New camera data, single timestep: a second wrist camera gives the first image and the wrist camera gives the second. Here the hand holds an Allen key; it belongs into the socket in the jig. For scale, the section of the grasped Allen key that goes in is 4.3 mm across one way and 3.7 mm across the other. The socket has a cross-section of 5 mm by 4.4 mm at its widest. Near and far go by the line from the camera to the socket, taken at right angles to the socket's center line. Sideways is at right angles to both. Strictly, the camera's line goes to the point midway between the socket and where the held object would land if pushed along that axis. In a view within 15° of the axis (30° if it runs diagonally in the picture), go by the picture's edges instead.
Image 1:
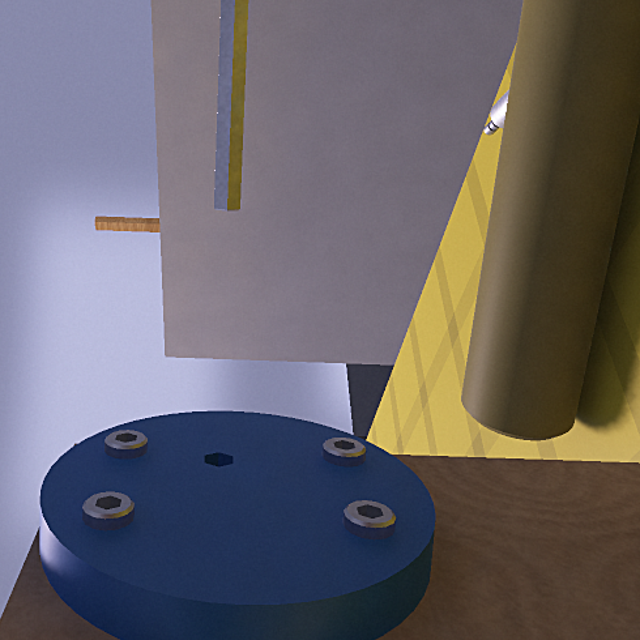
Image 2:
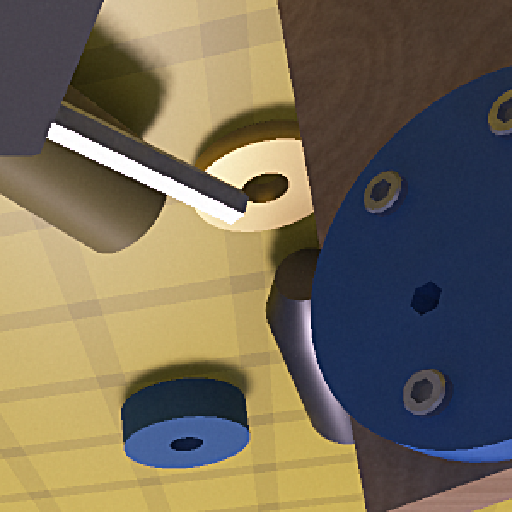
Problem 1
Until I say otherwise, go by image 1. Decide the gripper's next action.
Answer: It's lined up and straight, so guide it straight in.
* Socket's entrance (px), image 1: (218, 459)
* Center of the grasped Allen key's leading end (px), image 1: (226, 209)
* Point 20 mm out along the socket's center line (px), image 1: (223, 331)
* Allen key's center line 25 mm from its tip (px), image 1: (233, 28)
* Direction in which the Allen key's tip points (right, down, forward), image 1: [-0.03, 0.99, 0.16]
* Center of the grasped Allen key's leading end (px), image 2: (237, 207)
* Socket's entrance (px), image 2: (426, 298)
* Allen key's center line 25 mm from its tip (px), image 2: (76, 129)
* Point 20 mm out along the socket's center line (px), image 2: (333, 252)
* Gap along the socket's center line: 38 mm
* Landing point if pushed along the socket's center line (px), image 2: (425, 299)
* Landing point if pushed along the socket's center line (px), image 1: (217, 459)
